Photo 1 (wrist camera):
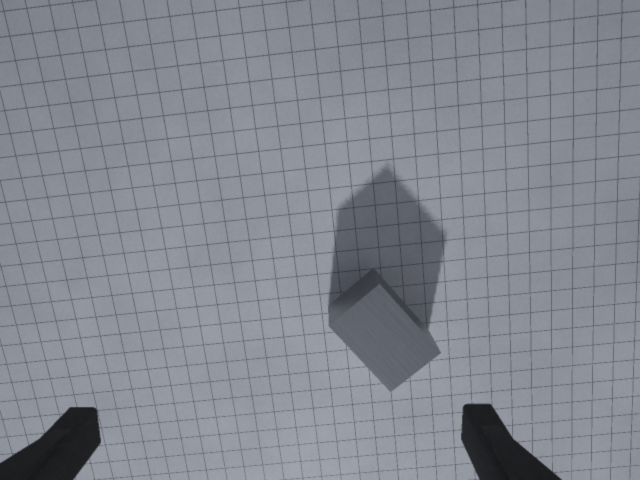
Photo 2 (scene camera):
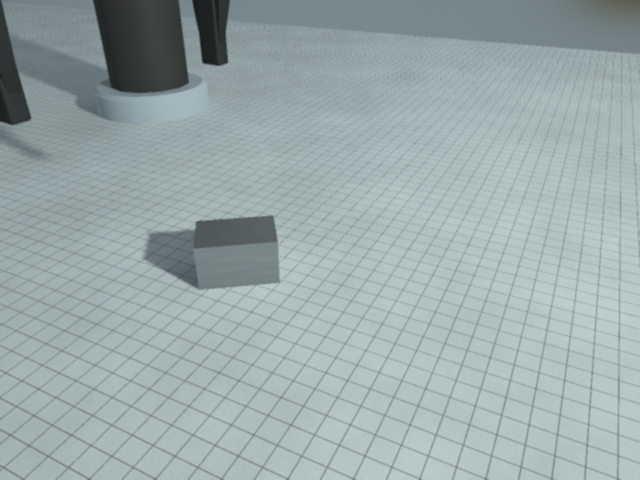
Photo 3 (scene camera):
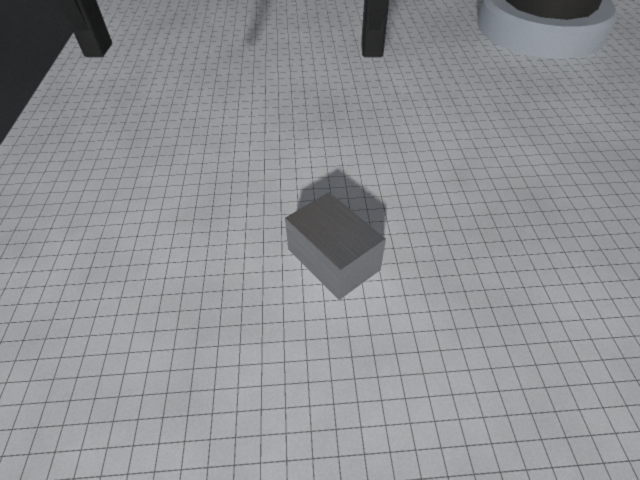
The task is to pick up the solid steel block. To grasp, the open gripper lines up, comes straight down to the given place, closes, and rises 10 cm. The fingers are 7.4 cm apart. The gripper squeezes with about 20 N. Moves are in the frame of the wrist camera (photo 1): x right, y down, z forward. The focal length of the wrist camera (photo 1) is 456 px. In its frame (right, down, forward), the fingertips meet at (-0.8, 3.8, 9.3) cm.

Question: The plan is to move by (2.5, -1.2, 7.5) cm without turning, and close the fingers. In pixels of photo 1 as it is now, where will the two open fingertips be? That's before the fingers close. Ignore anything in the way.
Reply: (265, 309) and (466, 307)

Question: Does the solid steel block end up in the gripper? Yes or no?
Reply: Yes
